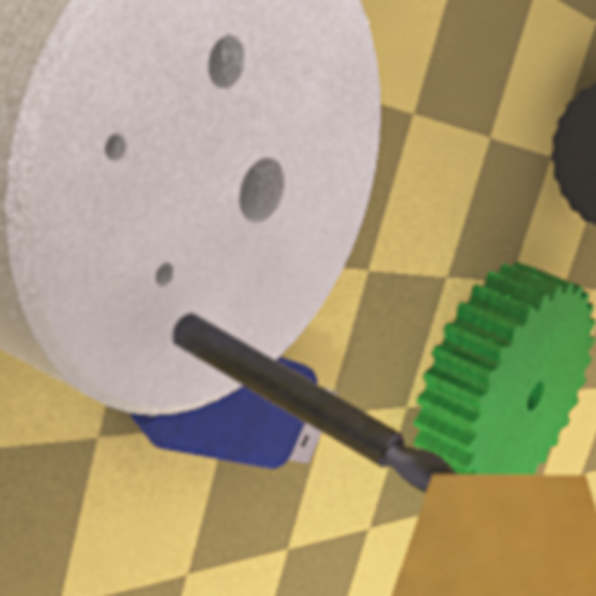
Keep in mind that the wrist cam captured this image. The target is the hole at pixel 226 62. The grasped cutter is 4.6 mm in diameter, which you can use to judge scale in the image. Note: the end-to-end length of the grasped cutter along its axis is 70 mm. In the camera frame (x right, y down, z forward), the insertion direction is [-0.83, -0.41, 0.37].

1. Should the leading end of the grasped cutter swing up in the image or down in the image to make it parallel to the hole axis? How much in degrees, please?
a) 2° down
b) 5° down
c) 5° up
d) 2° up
b

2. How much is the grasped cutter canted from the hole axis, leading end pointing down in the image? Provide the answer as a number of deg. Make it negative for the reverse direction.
-5

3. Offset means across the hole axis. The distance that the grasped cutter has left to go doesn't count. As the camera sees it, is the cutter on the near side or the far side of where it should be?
the far side

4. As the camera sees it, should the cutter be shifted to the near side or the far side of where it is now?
the near side

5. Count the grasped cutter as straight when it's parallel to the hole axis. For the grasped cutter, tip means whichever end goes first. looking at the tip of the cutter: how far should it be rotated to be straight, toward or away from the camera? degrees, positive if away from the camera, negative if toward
+4°

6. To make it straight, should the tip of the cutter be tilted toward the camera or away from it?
The tip should be tilted 4° away from the camera.
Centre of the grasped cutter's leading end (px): [183, 328]
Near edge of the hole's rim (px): [210, 52]
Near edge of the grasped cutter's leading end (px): [174, 326]
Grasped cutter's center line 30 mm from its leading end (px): [383, 445]
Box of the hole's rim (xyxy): [207, 34, 245, 89]
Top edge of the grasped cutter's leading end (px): [189, 314]
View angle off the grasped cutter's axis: 56°
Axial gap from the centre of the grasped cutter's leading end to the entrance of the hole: 3 mm
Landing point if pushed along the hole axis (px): [162, 318]
